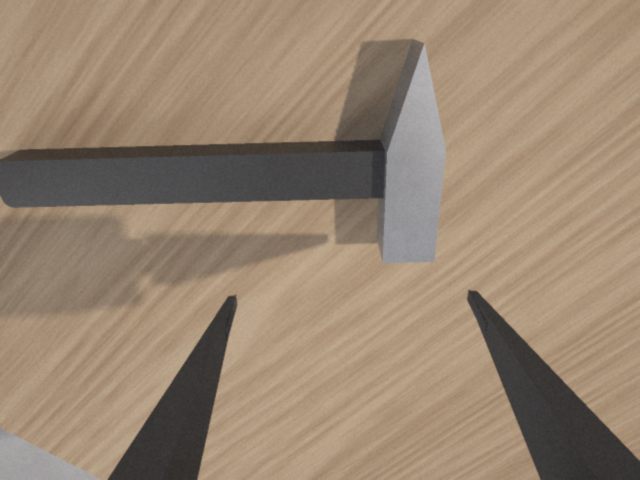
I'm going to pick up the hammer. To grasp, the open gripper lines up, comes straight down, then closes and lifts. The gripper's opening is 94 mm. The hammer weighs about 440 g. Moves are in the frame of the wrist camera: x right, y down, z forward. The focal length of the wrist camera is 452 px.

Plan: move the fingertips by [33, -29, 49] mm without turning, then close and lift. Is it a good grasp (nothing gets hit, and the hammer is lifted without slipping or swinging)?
Yes

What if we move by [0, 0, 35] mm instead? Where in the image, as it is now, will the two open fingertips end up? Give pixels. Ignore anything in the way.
[250, 290] and [443, 285]

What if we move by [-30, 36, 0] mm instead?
[164, 387] and [394, 383]

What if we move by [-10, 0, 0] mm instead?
[211, 299] and [441, 294]

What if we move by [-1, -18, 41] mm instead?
[250, 252] and [438, 248]

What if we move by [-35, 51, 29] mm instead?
[175, 399] and [373, 395]

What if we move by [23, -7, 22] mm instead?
[296, 278] and [502, 274]

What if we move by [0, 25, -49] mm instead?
[207, 402] and [520, 397]
